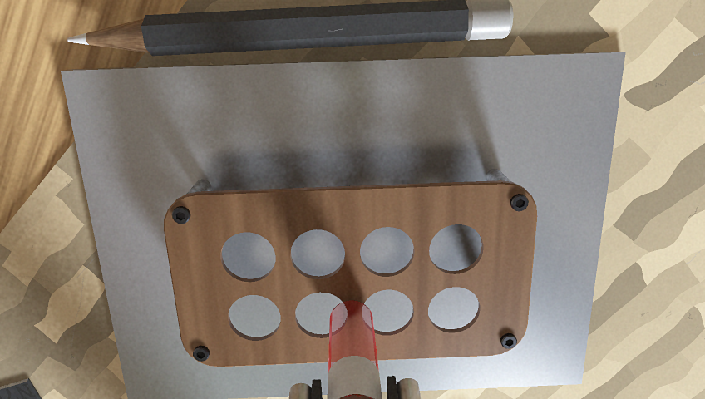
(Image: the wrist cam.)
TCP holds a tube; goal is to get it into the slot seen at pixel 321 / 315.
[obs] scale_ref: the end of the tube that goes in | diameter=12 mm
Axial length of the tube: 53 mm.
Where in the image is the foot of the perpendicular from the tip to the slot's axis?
(321, 319)
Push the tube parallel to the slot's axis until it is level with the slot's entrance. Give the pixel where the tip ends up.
(351, 313)
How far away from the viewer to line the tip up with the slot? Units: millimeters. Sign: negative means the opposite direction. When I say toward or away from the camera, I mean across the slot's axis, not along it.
0.7
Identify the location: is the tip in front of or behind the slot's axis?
in front
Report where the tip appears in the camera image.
(351, 317)
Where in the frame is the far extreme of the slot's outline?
(321, 338)
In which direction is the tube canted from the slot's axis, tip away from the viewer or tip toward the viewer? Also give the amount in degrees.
0°
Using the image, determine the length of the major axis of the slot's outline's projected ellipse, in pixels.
52
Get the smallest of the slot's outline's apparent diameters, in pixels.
45
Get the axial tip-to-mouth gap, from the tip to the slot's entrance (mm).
2.1
